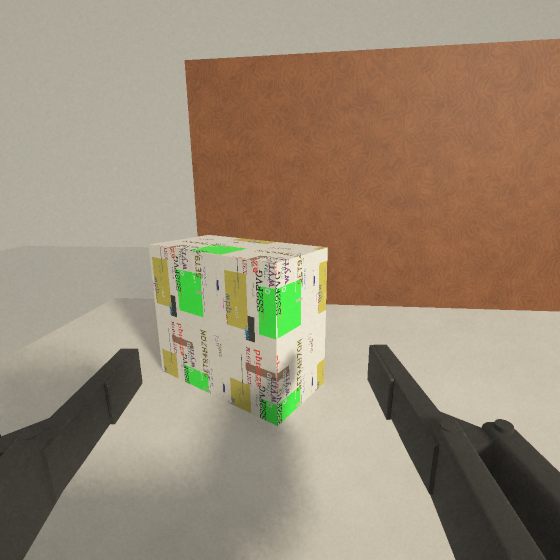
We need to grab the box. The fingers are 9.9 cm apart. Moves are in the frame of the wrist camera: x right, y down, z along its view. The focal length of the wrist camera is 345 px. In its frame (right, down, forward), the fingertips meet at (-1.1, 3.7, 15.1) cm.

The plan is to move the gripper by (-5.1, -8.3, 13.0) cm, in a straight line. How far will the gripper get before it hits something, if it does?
About 7.2 cm

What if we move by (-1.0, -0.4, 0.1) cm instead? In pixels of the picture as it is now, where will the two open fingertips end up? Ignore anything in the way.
(118, 355) and (344, 352)

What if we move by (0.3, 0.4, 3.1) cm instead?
(170, 359) and (359, 356)
